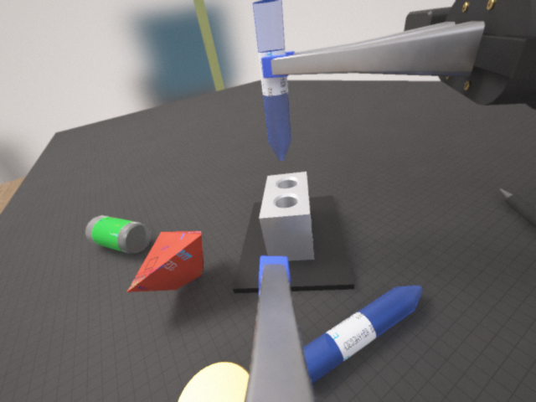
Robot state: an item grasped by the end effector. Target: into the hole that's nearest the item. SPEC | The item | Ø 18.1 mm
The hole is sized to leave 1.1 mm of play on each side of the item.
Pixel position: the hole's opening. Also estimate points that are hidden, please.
(286, 200)
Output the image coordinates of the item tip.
(281, 159)
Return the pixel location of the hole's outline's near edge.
(287, 206)
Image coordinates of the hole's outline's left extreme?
(275, 202)
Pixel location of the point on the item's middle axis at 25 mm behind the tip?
(278, 130)
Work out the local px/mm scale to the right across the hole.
1.1
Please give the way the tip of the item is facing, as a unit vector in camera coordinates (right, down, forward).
[0.11, 0.83, 0.54]
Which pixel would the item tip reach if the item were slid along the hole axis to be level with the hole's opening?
(287, 198)
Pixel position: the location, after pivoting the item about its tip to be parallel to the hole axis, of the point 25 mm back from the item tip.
(277, 130)
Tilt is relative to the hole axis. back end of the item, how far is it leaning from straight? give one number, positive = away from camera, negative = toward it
-2°
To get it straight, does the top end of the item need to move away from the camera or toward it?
Away
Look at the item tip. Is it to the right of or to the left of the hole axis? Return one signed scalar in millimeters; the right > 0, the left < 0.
1.2
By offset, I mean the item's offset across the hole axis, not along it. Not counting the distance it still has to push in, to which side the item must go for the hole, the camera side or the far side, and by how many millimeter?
To the camera side, 3.7 mm.
